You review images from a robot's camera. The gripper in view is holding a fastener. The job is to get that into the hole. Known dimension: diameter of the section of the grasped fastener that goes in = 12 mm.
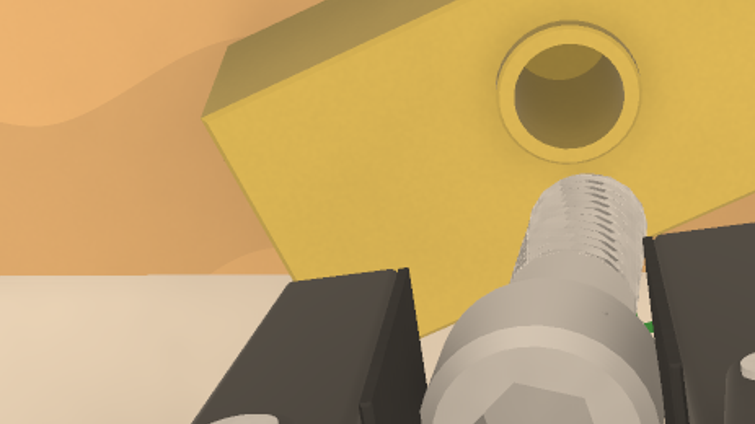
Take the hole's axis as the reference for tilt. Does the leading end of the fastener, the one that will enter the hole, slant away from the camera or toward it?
away
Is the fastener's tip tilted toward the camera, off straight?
No.
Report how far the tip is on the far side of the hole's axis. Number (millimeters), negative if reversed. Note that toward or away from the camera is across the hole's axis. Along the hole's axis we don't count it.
-0.7
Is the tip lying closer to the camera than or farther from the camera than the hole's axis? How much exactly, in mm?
0.7 mm closer
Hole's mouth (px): (569, 96)
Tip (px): (589, 227)
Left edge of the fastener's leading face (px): (532, 234)
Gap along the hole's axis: 42.2 mm
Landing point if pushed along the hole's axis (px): (568, 91)
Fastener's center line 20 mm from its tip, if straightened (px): (602, 313)
